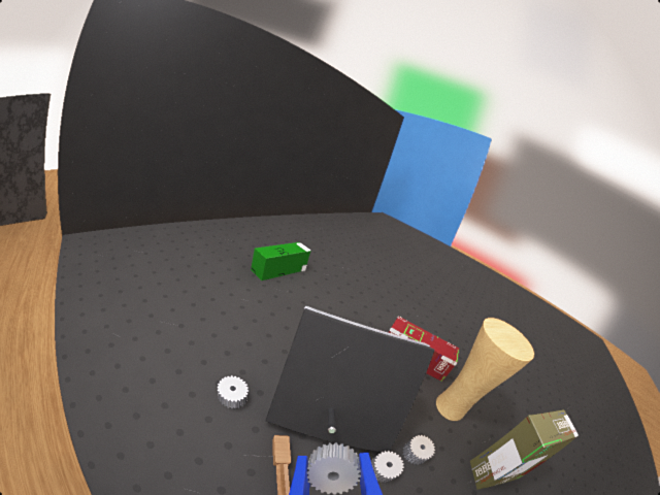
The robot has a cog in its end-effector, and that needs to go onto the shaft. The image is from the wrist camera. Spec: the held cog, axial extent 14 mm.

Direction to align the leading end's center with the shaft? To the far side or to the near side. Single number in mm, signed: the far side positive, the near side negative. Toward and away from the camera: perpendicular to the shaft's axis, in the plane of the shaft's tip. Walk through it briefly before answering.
Leading end at [334, 462], shaft at [331, 431]
Gap along the axis ≈ 37.4 mm
Pushed straight on, it lands at [332, 429]
Its miss has a component of 1.9 px to the near side
Scale that way ≈ 1.19 px/mm
Offset = 1.9 / 1.19 = 1.6 mm
=> 1.6

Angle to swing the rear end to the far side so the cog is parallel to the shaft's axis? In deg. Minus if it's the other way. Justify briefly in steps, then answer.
Leading end at [334, 462]
10 mm back along its center line: [333, 472]
If it were straight, that would be at [334, 473]
The difference has a component of 1.2 px to the near side
At about 1.34 px/mm, that's 1.2 / 1.34 = 0.9 mm
Its rear end leans asin(0.9 / 10) = 5° that way, so its leading end points to the far side
=> 5
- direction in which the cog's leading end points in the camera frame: [0.04, 0.25, 0.97]
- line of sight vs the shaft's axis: 32 deg
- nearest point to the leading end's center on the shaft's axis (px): [333, 464]
